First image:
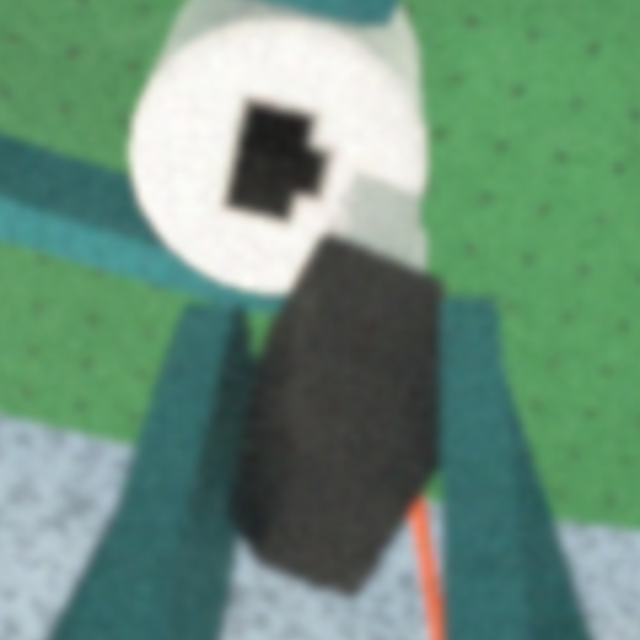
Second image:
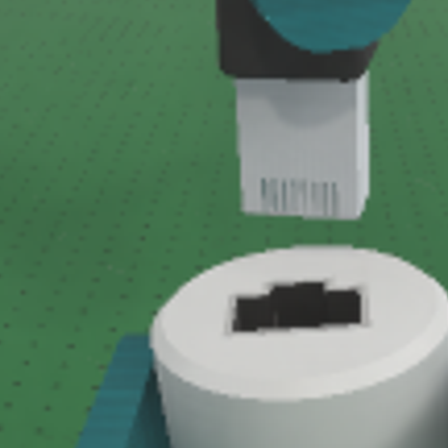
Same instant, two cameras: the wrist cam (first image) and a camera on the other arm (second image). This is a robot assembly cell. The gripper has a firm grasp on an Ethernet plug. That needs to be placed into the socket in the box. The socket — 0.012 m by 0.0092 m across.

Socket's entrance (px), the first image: [268, 162]
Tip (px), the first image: [361, 229]
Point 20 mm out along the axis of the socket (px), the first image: [252, 257]
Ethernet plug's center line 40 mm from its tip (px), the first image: [333, 502]
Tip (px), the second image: [307, 203]
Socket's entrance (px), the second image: [297, 310]
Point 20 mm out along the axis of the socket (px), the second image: [276, 111]
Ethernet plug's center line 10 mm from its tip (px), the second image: [303, 110]
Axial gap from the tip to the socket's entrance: 0.007 m
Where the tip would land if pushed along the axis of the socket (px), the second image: [313, 264]
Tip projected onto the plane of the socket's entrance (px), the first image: [362, 198]

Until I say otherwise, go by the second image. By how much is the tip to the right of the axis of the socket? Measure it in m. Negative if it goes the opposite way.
0.002

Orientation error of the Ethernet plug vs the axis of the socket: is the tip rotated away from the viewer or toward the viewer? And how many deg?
Away, 2°

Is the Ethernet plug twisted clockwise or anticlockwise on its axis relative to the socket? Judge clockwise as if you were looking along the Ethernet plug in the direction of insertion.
Clockwise

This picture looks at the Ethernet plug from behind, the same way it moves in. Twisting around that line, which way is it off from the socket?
Clockwise.

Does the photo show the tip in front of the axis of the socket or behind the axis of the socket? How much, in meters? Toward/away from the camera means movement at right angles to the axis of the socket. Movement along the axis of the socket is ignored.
Behind, 0.010 m

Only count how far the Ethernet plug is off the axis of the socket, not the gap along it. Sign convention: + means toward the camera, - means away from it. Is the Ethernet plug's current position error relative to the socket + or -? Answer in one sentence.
The error is -.

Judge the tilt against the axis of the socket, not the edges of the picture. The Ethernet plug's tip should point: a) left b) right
b

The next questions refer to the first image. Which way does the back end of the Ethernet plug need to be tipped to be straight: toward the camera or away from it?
The back end needs to be tipped toward the camera.

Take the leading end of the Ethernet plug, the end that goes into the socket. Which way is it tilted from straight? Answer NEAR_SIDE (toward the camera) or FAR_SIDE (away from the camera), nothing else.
NEAR_SIDE

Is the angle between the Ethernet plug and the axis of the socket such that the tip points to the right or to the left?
Right
